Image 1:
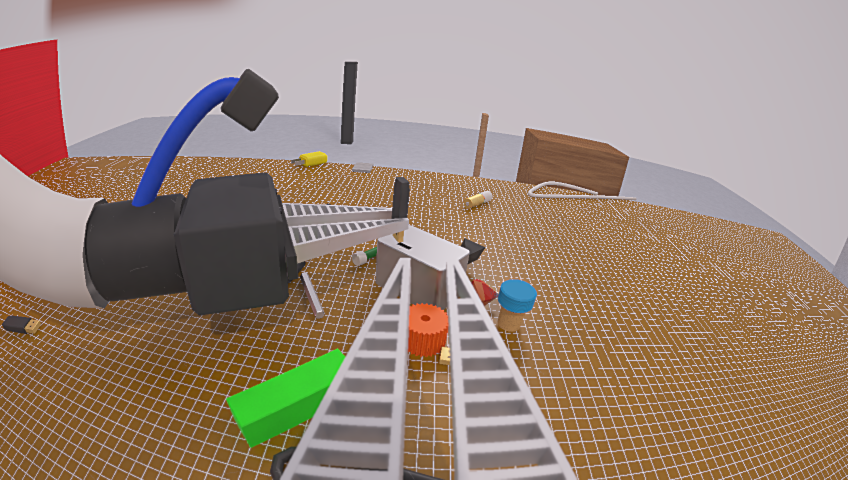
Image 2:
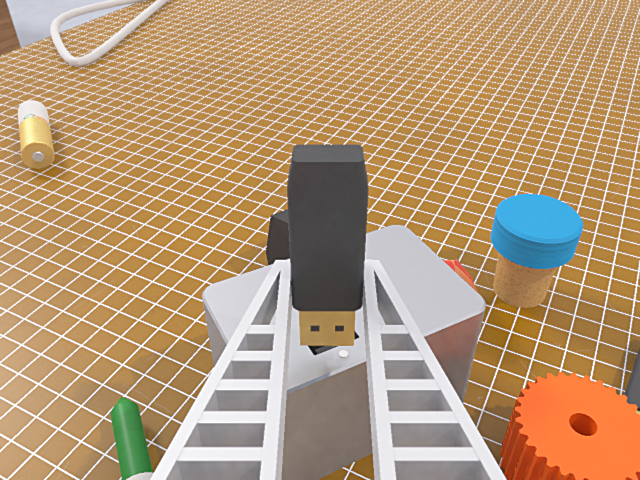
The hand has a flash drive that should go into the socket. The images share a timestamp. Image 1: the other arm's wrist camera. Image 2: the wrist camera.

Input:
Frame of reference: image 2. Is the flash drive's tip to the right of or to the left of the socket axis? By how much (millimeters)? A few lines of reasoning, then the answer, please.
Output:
Tip at (326, 338), socket at (332, 339)
Gap along the axis ≈ 6.2 mm
Pushed straight in, it lands at (326, 357)
Its miss has a component of 5.7 px to the left
Scale that way ≈ 4.27 px/mm
Offset = 5.7 / 4.27 = 1.3 mm
=> 1.3 mm left
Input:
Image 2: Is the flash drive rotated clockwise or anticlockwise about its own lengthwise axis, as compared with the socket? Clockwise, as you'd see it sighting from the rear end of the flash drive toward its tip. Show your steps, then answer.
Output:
Across its tip, its midline runs from (300, 338) to (353, 339)
Matched to the socket, that would run from (302, 348) to (350, 329)
So it's rolled about 28° clockwise
=> Clockwise
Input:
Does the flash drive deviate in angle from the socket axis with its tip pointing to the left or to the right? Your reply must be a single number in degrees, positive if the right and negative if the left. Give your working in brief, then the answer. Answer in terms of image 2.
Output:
Tip at (326, 338)
30 mm back along its center line: (327, 232)
If it were straight, that would be at (327, 232)
The difference has a component of 0.0 px to the left
At about 5.18 px/mm, that's 0.0 / 5.18 = 0.0 mm
Its rear end leans asin(0.0 / 30) = 0° that way
=> 0
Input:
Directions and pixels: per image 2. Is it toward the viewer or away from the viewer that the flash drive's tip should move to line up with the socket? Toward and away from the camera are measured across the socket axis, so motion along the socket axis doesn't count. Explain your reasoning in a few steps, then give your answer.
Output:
Image 2: tip at (326, 338), socket at (332, 339)
Image 1: tip at (397, 238), socket at (404, 245)
Let g be the gap along the axis, d the offset away from image 2's camera, and s the offset to the right in image 2
s ≈ -1.3 mm
In image 2 it looks 0.2 mm out along the axis: 0.68 g + 0.74 d + 0.01 s = 0.2
In image 1 it looks -5.6 mm across the axis (right is positive): 0.91 d + 0.41 s = -5.6
Solving: g = 6.4 mm, d = -5.6 mm
=> Away
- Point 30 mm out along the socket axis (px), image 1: (407, 210)
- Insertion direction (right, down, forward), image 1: [-0.10, 0.87, 0.48]
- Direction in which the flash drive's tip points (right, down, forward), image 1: [-0.10, 0.87, 0.48]
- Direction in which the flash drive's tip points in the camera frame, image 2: [0.00, 0.79, 0.62]
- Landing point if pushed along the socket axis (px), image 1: (397, 245)
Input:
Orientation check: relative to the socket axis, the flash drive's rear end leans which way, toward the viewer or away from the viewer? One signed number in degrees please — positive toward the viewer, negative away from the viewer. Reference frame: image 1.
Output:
0
